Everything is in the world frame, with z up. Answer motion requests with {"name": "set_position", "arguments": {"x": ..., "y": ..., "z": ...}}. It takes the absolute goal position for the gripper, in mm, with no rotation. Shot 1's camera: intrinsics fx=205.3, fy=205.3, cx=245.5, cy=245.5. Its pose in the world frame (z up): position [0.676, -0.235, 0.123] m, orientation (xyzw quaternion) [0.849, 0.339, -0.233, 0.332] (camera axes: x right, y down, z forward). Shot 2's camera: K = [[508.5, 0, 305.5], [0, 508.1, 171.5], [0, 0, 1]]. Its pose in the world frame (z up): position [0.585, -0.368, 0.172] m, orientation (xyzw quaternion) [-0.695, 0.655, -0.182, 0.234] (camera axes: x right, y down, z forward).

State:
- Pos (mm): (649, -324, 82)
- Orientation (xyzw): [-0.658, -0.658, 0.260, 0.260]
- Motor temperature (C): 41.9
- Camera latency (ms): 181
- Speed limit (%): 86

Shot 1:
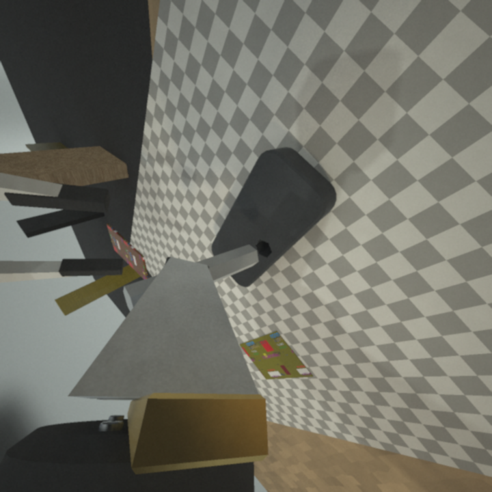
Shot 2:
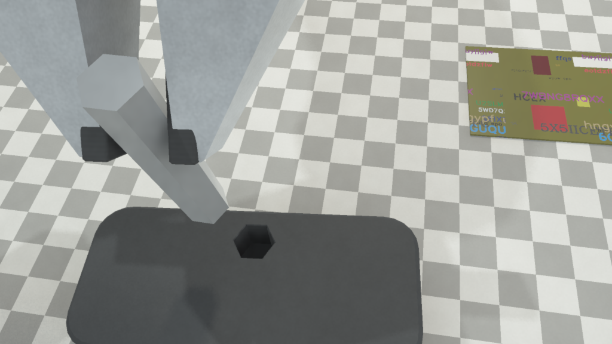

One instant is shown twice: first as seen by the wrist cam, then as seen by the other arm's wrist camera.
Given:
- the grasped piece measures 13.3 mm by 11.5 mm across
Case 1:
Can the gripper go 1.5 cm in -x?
{"name": "set_position", "arguments": {"x": 634, "y": -324, "z": 82}}
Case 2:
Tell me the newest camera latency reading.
181 ms
